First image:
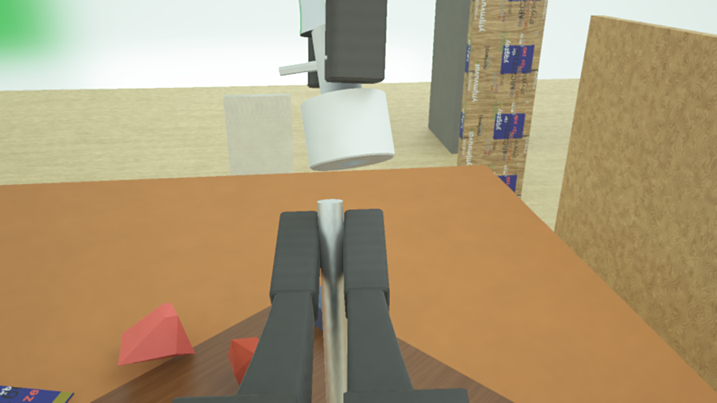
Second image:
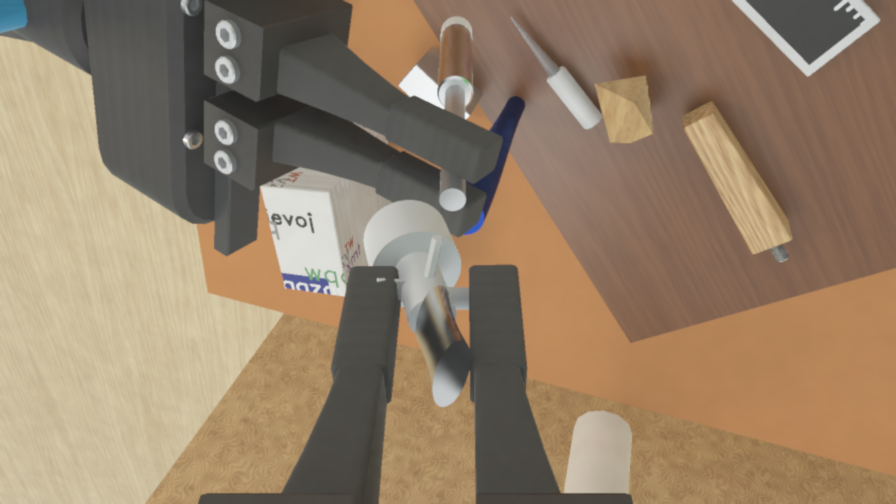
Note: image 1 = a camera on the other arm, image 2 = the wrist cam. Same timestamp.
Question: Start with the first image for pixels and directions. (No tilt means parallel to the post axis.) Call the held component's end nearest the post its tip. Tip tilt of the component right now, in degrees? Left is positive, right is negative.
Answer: -6.3°

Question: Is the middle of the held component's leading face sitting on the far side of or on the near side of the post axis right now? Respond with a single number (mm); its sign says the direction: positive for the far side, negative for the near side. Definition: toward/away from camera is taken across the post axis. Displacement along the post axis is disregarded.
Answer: -8.6

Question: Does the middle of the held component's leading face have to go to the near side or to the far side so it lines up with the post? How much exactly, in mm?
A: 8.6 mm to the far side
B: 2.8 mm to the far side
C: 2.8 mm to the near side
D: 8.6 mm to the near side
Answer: A

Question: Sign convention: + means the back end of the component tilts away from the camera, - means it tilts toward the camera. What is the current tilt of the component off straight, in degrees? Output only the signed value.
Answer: +12.9

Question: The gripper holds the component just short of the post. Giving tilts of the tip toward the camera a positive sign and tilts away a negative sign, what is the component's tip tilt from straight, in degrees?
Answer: +12.9°

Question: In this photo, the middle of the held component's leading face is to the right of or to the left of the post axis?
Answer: Right

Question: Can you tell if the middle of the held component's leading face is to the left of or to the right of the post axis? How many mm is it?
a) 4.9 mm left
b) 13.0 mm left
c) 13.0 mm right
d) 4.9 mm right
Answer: d
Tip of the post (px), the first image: (330, 201)
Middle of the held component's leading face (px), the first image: (352, 163)
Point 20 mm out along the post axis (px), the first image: (326, 106)
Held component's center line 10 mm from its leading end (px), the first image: (345, 113)
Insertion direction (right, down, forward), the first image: [0.03, 0.99, 0.16]
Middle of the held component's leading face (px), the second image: (405, 236)
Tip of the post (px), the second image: (452, 199)
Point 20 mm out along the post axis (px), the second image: (451, 257)
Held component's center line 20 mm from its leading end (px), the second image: (424, 294)
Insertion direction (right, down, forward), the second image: [0.02, -0.60, 0.80]
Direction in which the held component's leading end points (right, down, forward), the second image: [-0.22, -0.52, 0.82]
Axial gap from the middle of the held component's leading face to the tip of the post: 8.8 mm
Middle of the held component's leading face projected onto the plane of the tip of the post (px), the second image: (408, 212)
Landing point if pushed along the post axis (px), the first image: (354, 207)
